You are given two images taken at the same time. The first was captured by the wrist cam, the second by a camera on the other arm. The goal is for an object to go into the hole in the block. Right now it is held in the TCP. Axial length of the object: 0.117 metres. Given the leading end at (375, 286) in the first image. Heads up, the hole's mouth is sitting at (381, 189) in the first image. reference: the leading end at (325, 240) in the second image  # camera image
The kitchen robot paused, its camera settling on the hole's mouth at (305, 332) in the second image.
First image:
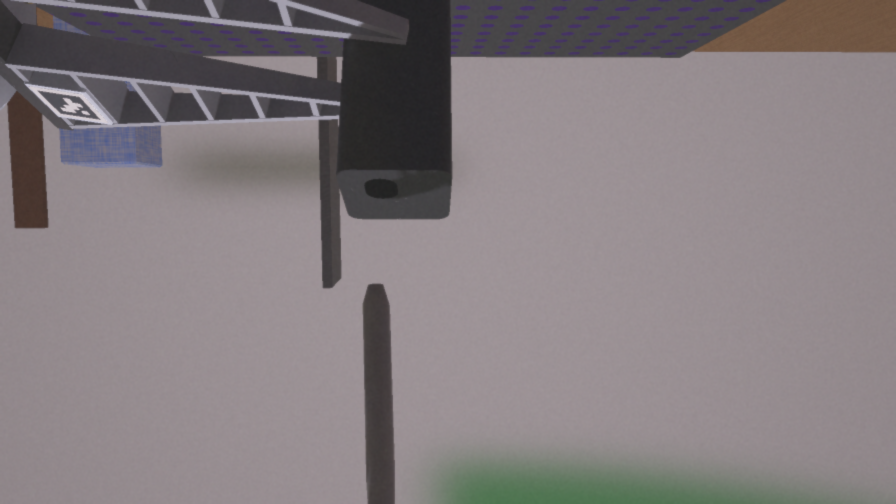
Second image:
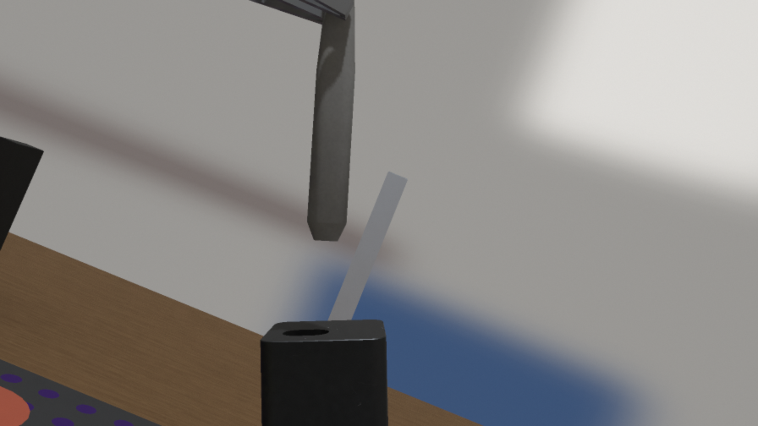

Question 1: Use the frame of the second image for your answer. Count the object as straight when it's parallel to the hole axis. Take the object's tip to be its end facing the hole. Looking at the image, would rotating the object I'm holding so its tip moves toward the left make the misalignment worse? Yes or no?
Yes
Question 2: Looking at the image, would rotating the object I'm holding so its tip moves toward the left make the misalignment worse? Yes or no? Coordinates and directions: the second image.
Yes
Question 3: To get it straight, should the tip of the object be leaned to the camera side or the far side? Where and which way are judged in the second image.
Lean it 2° to the far side.
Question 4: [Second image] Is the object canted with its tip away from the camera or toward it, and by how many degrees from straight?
Tip toward the camera, 2°
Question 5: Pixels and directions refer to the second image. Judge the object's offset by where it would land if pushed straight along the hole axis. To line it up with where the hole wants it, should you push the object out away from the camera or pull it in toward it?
Push out
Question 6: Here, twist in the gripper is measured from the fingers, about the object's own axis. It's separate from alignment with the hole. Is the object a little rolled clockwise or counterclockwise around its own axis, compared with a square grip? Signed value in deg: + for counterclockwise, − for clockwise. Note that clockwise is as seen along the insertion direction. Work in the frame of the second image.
0
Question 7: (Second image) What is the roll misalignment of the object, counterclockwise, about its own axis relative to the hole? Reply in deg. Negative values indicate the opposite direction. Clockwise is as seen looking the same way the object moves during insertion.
0
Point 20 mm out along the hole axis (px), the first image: (378, 278)
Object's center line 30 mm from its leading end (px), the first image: (379, 433)
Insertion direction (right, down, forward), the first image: [-0.01, -0.95, 0.33]
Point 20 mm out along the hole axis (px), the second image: (304, 242)
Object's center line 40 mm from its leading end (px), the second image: (336, 64)
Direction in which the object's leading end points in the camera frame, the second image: [-0.05, 1.00, -0.08]
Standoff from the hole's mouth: 2.0 cm
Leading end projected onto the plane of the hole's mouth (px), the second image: (327, 332)
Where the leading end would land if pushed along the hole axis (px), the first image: (378, 198)
